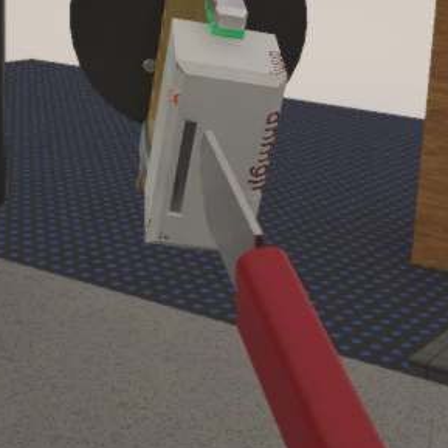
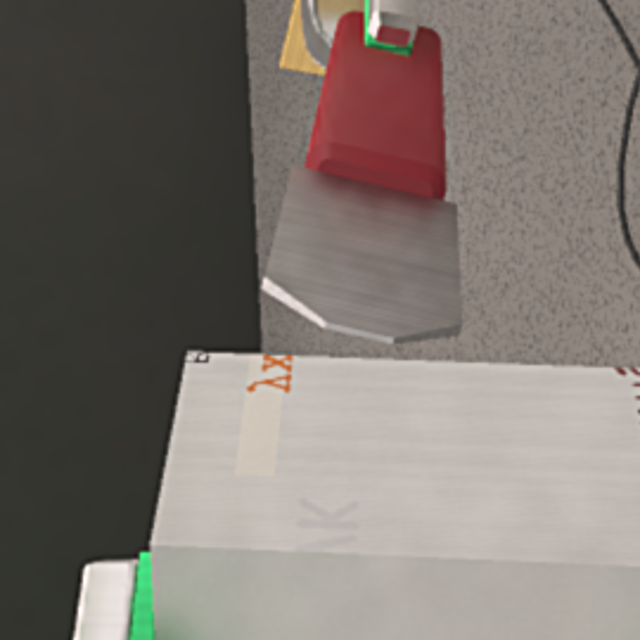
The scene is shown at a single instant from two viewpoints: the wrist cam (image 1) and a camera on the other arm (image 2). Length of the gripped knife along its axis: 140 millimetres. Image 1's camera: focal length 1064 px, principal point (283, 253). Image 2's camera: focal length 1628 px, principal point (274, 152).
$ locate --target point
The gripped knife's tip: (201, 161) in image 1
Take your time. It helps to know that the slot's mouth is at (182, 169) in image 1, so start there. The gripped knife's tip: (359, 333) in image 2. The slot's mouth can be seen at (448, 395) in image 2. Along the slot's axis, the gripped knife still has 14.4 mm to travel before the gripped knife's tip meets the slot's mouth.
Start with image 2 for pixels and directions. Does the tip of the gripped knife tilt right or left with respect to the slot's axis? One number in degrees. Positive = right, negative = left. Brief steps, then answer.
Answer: Tip at (359, 333)
50 mm back along its center line: (373, 191)
If it were straight, that would be at (366, 134)
The difference has a component of 6.1 px right
At about 6.94 px/mm, that's 6.1 / 6.94 = 0.9 mm
Its back end leans asin(0.9 / 50) = 1° that way, so its tip points left
So: -1

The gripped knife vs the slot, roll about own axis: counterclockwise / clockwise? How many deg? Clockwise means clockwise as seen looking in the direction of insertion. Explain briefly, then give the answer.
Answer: Across its tip, its midline runs from (325, 325) to (393, 341)
Matched to the slot, that would run from (324, 331) to (394, 335)
So it's rolled about 12° counterclockwise
So: 12 degrees counterclockwise

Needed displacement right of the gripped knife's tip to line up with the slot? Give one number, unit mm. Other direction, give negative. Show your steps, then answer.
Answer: Tip at (359, 333), slot at (448, 395)
Gap along the axis ≈ 14.4 mm
Pushed straight in, it lands at (356, 409)
Its miss has a component of 91.9 px left
Scale that way ≈ 9.29 px/mm
Offset = 91.9 / 9.29 = 9.9 mm
So: 9.9

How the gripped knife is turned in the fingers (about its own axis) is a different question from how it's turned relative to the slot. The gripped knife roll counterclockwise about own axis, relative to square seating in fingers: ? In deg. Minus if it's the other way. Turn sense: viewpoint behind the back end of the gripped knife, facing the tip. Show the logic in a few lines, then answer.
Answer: Across its tip, its midline runs from (325, 325) to (393, 341)
Square in the fingers, that would run from (325, 324) to (393, 341)
So it's rolled about 1° clockwise
So: -1

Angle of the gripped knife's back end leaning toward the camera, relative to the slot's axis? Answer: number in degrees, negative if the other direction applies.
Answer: -10

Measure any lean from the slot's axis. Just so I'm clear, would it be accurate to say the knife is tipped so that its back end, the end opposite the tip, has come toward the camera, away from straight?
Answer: No

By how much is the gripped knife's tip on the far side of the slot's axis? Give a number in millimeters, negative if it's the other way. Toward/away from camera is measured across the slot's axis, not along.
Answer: 1.9

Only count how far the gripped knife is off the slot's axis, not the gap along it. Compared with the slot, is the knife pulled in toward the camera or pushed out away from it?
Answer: Pushed out

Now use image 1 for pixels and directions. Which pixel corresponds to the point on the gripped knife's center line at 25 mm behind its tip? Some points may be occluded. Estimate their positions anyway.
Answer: (227, 217)

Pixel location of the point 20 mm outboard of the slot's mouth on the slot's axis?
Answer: (186, 207)

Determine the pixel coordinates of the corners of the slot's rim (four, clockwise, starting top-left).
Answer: (185, 121), (197, 123), (180, 214), (169, 213)

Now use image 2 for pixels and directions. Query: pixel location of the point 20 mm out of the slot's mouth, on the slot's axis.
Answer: (443, 293)

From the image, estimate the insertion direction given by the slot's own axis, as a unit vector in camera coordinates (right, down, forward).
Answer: [-0.07, 0.47, -0.88]

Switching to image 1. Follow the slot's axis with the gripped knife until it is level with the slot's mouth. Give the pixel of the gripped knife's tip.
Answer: (198, 135)
